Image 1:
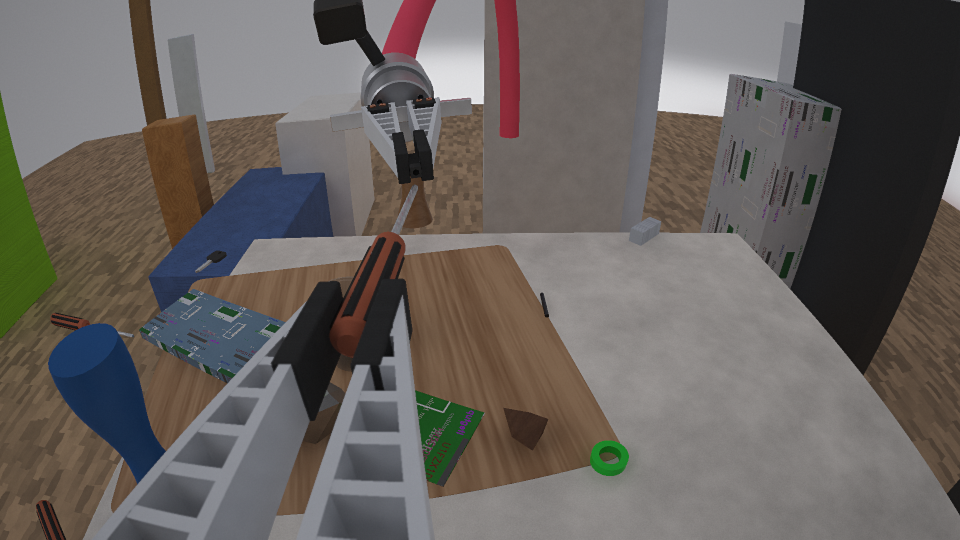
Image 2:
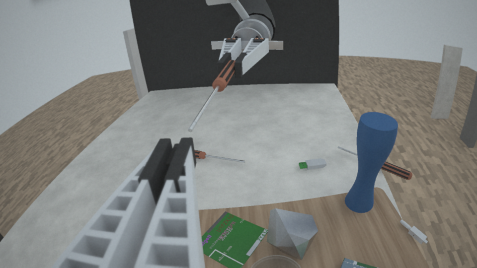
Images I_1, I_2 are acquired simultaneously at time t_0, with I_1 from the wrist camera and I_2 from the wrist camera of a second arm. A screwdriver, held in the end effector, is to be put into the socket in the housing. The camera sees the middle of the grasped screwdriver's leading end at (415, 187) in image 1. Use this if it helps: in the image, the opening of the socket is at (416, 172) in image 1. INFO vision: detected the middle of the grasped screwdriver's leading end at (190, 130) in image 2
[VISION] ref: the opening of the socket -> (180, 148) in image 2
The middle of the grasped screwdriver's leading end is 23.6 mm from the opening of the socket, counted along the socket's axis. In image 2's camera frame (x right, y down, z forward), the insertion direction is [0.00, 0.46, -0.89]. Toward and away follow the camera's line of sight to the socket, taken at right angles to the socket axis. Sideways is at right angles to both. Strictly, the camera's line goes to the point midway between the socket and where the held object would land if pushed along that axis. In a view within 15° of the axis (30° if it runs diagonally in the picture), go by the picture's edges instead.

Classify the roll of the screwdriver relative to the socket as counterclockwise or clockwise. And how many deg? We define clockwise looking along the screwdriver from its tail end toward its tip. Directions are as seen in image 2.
Can't tell exactly from this view: probably between 14° clockwise and 28° counterclockwise. A closer look or another angle would help.

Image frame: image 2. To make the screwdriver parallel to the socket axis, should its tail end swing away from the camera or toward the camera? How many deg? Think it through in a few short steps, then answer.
Tip at (190, 130)
50 mm back along its center line: (209, 99)
If it were straight, that would be at (199, 106)
The difference has a component of 11.2 px toward the camera
At about 1.01 px/mm, that's 11.2 / 1.01 = 11.1 mm
Its tail end leans asin(11.1 / 50) = 13° that way, so its tip points away from the camera
So: Away, 13°

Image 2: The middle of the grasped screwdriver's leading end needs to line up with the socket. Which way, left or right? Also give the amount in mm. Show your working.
Tip at (190, 130), socket at (180, 148)
Gap along the axis ≈ 23.6 mm
Pushed straight in, it lands at (183, 146)
Its miss has a component of 2.9 px right
Scale that way ≈ 1.5 px/mm
Offset = 2.9 / 1.5 = 1.9 mm
So: Left, 1.9 mm

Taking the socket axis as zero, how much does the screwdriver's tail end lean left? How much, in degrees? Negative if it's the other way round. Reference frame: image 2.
-7

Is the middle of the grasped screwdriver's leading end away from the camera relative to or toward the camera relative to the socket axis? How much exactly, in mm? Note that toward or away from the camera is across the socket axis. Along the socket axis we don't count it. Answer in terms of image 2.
Toward, 2.3 mm

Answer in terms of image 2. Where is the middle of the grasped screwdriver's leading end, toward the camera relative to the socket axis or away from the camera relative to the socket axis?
Toward
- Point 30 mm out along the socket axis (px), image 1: (421, 193)
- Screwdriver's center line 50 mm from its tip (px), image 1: (400, 219)
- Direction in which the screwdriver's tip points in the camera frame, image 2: [-0.21, 0.57, -0.79]
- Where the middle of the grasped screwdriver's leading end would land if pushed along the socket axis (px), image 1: (411, 171)
